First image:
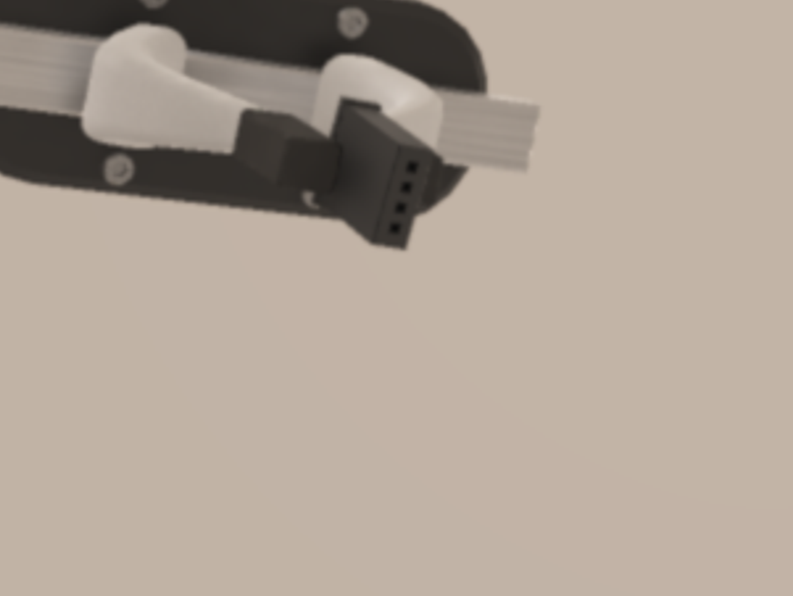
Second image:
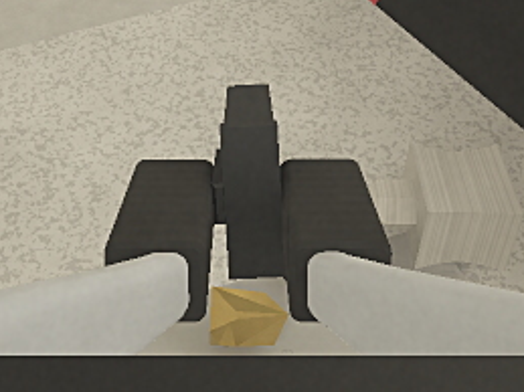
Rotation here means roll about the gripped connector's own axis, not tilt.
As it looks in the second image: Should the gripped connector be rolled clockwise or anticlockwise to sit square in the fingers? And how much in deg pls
clockwise, 3°

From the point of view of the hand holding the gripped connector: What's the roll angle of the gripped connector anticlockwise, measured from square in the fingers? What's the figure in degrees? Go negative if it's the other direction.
3

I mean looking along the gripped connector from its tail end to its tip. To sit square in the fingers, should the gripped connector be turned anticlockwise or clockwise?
clockwise
